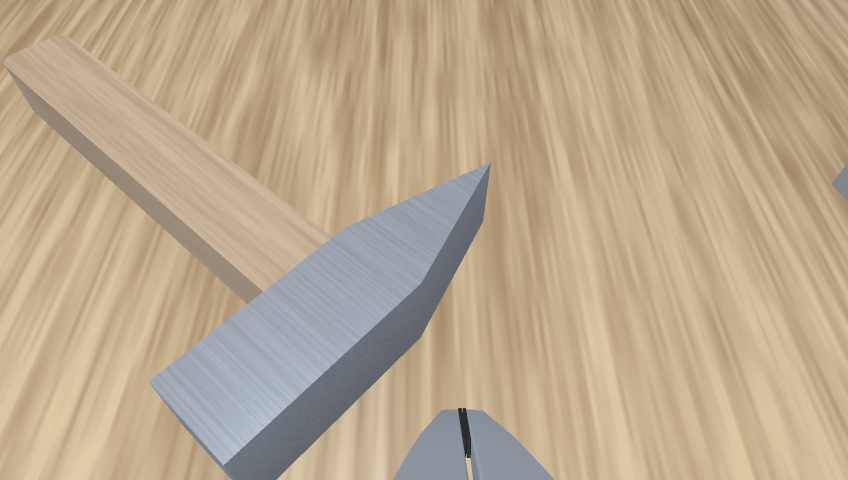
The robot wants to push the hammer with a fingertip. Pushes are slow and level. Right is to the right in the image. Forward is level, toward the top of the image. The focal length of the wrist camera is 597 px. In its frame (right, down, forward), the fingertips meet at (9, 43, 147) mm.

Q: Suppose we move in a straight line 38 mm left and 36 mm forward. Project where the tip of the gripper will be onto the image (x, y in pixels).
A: (321, 294)

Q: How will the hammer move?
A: It slides along with almost no turn.

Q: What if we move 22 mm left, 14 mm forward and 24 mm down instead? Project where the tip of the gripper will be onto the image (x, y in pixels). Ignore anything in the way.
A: (380, 403)
